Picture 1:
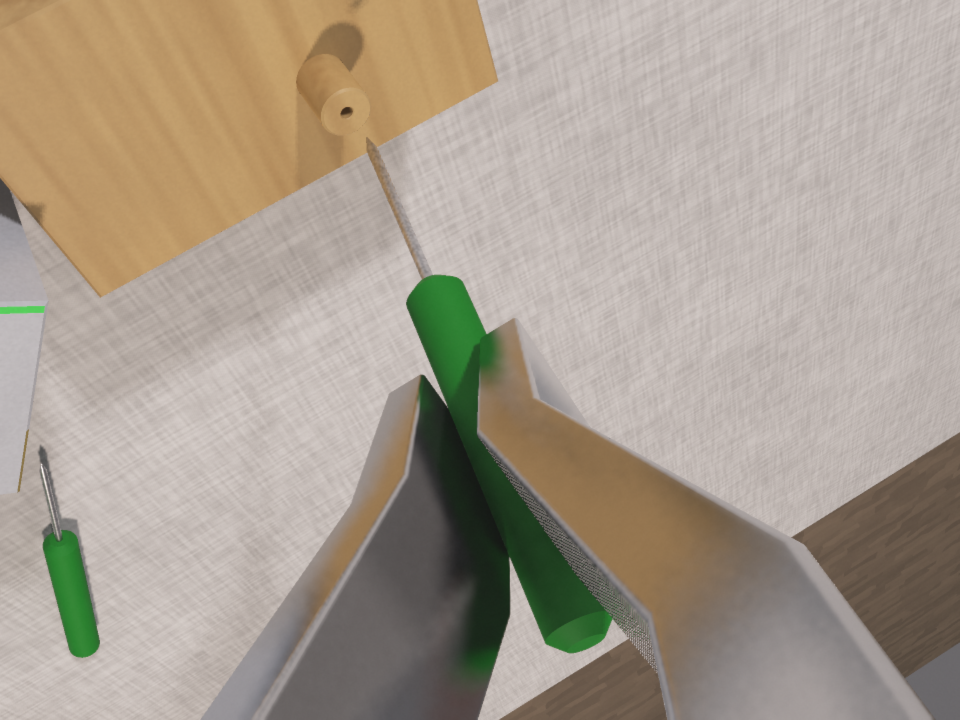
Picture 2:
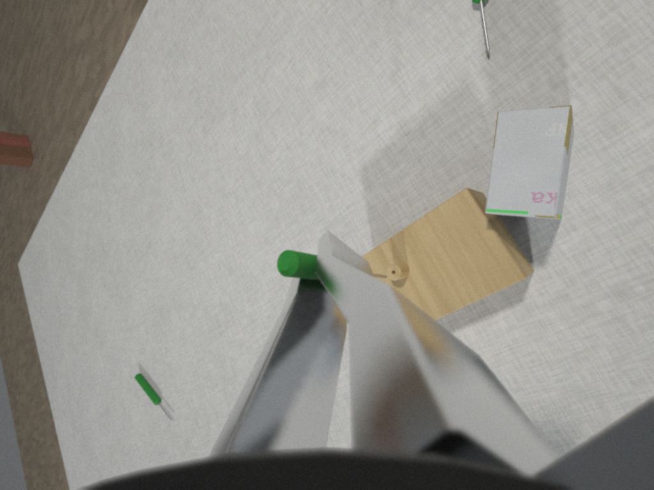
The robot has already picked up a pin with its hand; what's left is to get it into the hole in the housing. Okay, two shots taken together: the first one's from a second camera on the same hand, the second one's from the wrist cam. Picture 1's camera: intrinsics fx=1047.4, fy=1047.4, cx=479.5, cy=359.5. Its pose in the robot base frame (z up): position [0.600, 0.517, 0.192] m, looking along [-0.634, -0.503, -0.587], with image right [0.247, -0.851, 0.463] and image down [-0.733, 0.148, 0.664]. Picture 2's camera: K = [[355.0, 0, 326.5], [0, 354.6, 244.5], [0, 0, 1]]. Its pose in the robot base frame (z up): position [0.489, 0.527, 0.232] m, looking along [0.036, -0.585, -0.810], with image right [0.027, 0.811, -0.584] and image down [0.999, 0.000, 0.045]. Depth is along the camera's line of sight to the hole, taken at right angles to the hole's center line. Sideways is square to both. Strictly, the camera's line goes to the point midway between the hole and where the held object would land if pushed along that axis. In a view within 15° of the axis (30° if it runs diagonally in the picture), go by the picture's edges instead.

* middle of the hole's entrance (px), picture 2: [393, 272]
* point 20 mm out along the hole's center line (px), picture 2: [376, 276]
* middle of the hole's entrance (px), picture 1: [347, 113]
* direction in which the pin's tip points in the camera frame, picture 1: [-0.35, -0.79, 0.50]

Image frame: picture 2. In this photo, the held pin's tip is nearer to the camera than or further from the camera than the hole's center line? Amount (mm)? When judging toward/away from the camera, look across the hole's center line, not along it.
nearer, 0.5 mm

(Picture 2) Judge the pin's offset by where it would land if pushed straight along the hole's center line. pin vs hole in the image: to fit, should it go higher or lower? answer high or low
high

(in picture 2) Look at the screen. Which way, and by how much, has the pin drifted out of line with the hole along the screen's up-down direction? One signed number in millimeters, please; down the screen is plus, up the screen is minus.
+1.6 mm
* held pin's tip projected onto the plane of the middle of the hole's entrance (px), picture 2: [395, 275]
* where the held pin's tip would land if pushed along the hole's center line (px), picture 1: [343, 105]

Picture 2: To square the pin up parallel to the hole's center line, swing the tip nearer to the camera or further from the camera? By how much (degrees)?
nearer, 7°

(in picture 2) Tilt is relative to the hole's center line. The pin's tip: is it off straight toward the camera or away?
Away, by 7°.
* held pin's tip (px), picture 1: [366, 137]

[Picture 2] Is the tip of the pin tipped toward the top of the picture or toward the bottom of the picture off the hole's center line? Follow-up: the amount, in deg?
down, 8°

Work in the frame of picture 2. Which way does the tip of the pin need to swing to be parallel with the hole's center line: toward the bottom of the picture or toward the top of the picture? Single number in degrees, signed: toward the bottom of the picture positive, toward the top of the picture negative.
-8
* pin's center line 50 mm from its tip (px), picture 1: [473, 384]
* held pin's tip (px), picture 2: [387, 277]

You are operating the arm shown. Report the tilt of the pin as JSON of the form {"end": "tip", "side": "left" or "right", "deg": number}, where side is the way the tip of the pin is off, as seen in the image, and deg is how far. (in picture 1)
{"end": "tip", "side": "right", "deg": 10}

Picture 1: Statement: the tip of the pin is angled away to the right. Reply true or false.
true
